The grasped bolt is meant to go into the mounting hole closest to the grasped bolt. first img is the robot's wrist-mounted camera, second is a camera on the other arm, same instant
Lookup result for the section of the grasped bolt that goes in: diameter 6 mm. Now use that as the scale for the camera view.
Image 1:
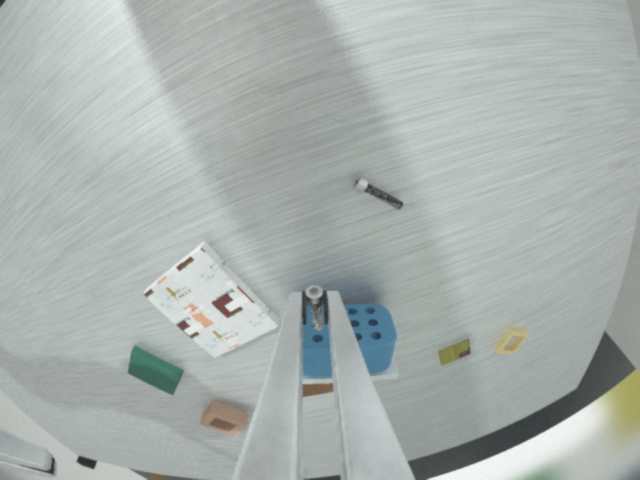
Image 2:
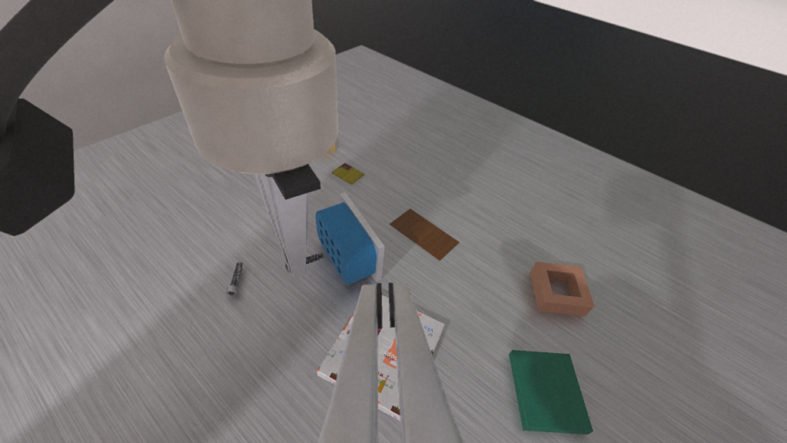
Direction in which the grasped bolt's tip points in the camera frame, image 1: [0.07, 0.79, 0.60]
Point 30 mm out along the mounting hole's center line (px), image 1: [316, 302]
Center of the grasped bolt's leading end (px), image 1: [318, 326]
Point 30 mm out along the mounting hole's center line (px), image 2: [305, 265]
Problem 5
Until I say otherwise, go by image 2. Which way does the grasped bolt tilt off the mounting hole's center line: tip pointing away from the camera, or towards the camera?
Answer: Away
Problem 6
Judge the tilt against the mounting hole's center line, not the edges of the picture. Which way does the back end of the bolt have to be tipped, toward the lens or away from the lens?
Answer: Away from the lens
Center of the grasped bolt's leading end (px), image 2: [323, 255]
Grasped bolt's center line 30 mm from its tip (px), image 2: [289, 266]
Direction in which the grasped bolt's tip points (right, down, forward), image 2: [0.80, -0.24, 0.55]
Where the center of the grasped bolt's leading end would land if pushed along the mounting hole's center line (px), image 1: [318, 342]
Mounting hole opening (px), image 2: [338, 252]
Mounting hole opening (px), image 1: [317, 338]
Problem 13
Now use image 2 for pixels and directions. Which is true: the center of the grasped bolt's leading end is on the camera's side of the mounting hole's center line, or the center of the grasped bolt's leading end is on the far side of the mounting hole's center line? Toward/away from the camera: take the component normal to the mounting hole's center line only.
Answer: Camera's side
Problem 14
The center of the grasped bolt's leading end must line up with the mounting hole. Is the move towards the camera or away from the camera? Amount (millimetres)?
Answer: Away, 2.2 mm
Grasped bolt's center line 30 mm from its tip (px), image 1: [314, 293]
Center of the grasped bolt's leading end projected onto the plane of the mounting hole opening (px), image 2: [337, 249]
